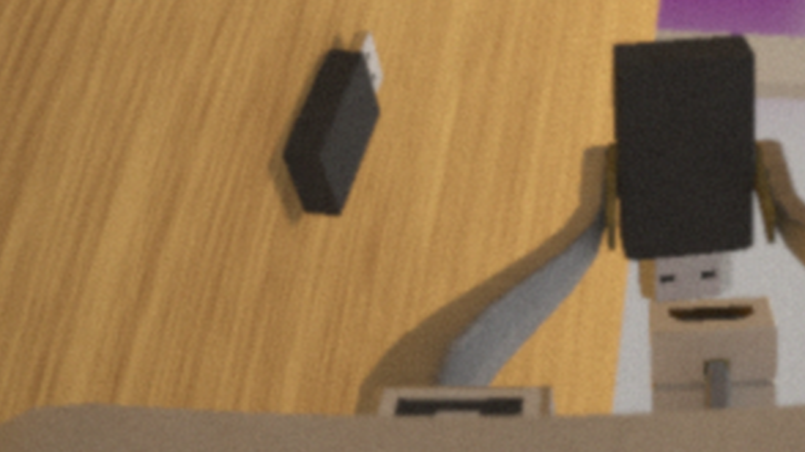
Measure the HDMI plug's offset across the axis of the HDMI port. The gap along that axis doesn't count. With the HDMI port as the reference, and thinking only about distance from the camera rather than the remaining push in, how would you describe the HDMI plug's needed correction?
Further from the camera
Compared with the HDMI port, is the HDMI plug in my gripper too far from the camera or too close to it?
It's too close to the camera.
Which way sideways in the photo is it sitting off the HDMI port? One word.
left
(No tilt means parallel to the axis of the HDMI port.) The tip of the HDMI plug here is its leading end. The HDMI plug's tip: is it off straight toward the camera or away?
Away, by 6°.
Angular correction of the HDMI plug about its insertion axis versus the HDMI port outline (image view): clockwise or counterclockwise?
clockwise
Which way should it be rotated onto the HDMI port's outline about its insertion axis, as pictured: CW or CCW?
CW
